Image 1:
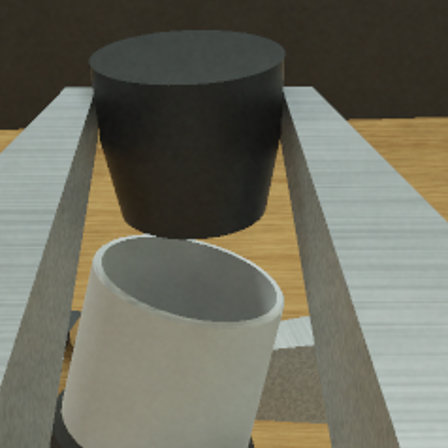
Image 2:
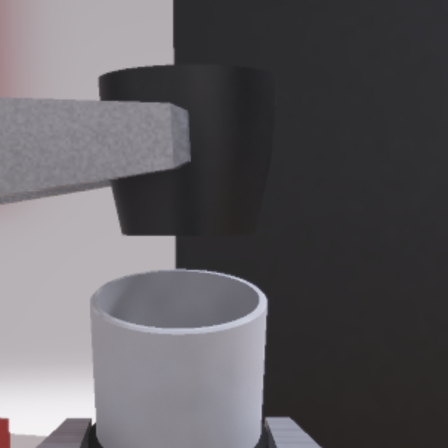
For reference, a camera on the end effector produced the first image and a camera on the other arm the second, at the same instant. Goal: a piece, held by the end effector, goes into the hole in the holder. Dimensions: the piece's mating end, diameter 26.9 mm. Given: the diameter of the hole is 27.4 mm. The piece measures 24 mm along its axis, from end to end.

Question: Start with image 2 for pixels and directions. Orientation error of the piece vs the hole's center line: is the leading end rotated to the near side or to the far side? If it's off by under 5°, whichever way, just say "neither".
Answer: near side

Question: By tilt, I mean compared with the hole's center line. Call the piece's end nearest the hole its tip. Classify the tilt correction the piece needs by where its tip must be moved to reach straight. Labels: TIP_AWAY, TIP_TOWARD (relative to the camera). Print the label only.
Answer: TIP_AWAY

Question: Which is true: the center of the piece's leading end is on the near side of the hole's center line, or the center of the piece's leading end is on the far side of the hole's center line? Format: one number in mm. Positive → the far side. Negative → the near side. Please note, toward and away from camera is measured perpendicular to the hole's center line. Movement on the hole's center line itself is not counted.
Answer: 1.4

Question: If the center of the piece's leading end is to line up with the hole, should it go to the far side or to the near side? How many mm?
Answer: 1.4 mm to the near side
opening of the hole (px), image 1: [189, 276]
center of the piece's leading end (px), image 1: [193, 207]
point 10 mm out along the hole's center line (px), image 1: [203, 215]
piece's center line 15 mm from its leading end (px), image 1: [189, 114]
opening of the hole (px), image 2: [178, 297]
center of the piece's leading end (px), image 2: [188, 234]
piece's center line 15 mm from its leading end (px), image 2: [188, 139]
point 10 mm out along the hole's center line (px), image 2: [178, 239]
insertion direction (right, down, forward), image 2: [0.00, 0.89, 0.45]
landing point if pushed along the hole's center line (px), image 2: [188, 294]
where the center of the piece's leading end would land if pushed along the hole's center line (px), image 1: [179, 270]

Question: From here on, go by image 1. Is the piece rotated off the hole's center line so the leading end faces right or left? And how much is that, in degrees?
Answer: 14° right

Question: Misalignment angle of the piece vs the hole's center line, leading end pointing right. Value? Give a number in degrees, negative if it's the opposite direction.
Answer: 14
